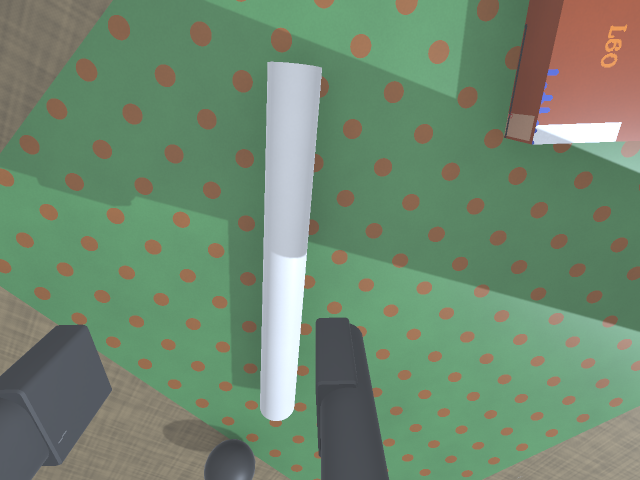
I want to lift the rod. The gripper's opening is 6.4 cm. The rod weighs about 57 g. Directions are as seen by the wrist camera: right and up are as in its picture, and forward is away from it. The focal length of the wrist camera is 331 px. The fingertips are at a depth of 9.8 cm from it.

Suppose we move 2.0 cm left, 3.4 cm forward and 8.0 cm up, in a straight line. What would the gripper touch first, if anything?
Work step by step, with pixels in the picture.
Path of the gripper's tip: (209, 356) to (187, 126)
Height above the table: 7.8 cm to 1.5 cm
After 8.1 cm, a finger hits the rod at (291, 103).
Answer: The rod

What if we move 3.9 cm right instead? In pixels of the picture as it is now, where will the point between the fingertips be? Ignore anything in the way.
(342, 356)

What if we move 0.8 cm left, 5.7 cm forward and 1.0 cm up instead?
(232, 291)

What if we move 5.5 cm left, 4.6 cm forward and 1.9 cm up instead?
(118, 274)

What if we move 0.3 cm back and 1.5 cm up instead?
(205, 307)

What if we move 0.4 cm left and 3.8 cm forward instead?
(230, 323)

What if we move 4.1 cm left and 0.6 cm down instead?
(71, 377)
